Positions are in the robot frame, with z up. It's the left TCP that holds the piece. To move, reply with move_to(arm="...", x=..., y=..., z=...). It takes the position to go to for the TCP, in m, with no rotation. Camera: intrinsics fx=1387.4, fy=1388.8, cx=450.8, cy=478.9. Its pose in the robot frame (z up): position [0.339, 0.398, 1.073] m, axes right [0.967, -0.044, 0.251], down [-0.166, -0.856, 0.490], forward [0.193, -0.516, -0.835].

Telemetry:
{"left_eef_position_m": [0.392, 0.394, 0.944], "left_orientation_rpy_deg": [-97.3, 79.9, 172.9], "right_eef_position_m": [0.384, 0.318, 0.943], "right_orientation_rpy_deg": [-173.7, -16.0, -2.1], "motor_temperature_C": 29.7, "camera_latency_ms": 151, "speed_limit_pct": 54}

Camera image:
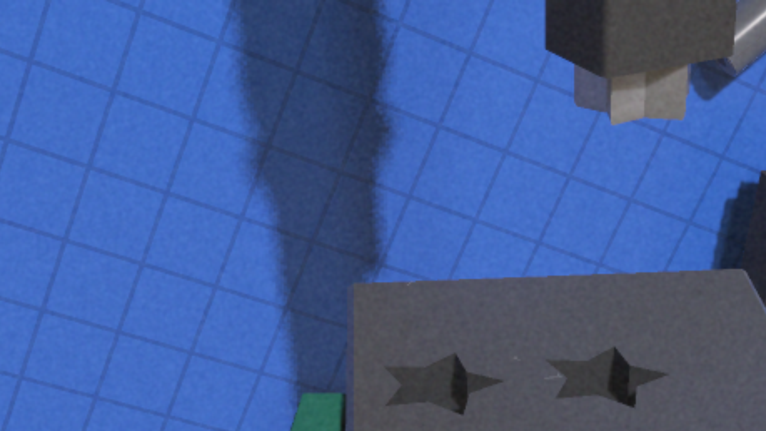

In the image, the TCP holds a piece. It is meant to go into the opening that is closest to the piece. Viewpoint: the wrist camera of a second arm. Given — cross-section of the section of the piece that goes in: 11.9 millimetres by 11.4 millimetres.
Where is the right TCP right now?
[0.384, 0.318, 0.943]
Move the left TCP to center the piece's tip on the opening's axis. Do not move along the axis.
move_to(arm="left", x=0.389, y=0.394, z=0.947)
